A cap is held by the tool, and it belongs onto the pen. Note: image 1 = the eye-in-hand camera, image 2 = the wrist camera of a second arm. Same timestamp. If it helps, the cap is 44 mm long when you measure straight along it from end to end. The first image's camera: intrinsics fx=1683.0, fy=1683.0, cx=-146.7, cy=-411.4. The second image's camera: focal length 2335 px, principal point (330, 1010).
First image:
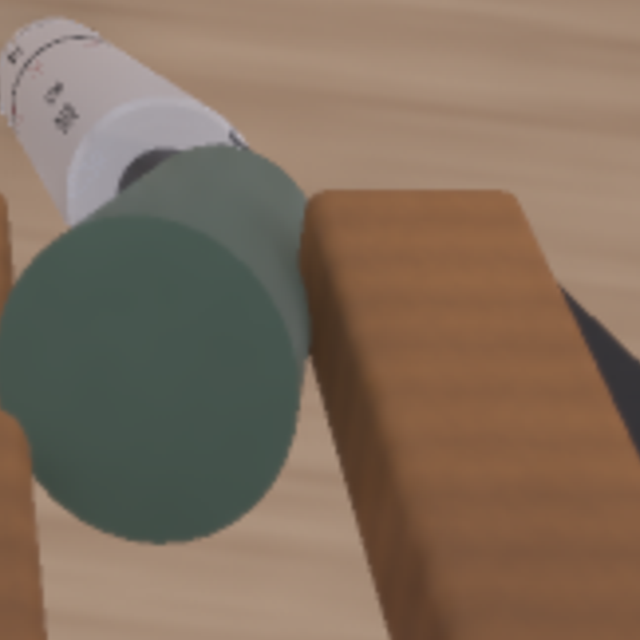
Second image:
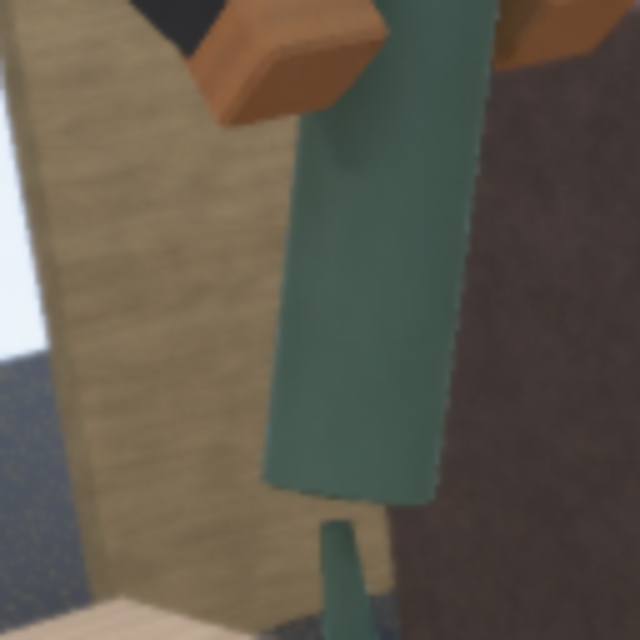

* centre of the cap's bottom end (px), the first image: (223, 243)
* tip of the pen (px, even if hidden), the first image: (221, 258)
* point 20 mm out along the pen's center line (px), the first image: (292, 335)
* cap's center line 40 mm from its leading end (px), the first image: (155, 355)
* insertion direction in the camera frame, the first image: [0.02, 0.18, 0.98]
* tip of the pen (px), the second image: (335, 523)
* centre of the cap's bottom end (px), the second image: (347, 492)
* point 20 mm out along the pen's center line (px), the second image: (298, 238)
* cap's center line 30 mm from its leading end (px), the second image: (399, 44)
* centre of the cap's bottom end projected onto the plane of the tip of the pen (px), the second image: (351, 524)
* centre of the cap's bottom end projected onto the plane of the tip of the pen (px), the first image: (216, 236)
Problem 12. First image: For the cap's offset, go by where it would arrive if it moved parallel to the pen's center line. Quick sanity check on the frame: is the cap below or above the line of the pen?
Above
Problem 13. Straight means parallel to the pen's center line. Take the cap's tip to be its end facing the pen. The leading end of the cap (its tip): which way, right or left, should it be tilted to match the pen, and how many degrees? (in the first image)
Left, 15.3°
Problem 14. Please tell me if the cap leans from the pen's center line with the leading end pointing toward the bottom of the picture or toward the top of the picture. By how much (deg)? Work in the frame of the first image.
down, 3.9°
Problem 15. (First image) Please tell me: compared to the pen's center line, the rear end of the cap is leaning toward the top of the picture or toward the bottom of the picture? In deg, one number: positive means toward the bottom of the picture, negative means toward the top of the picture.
-3.9
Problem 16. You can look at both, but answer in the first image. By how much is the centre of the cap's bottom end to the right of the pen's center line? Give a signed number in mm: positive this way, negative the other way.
-0.3
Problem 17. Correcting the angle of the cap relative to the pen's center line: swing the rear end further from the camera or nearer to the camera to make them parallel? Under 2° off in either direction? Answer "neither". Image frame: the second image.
nearer
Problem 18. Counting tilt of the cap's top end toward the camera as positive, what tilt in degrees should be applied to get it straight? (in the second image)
7.0°
